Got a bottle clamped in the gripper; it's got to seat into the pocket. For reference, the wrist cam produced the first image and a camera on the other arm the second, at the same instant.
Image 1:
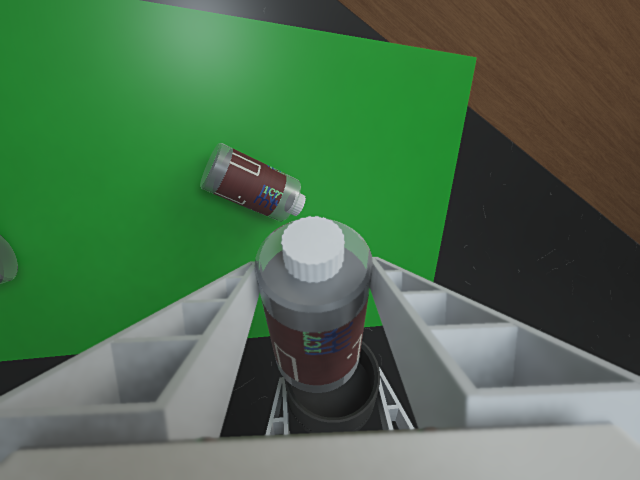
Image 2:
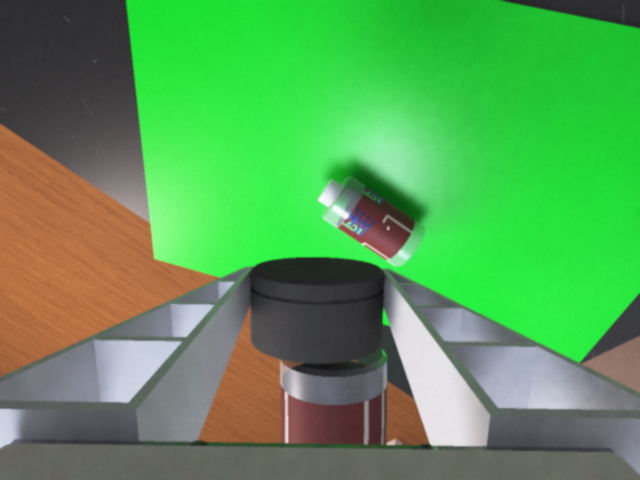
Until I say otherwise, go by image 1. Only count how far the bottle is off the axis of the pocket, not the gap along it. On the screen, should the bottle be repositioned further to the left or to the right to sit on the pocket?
It should be repositioned further to the right.
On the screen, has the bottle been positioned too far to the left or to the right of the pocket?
It has been positioned too far to the left.
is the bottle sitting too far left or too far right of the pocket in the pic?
too far left
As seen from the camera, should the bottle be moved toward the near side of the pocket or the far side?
near
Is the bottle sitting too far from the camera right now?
Yes
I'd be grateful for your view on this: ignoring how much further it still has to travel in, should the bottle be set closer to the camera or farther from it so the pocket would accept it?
closer
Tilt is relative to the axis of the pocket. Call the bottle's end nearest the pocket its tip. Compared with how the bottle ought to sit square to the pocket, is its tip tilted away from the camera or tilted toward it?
Away from the camera
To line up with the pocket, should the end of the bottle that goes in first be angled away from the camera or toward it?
toward
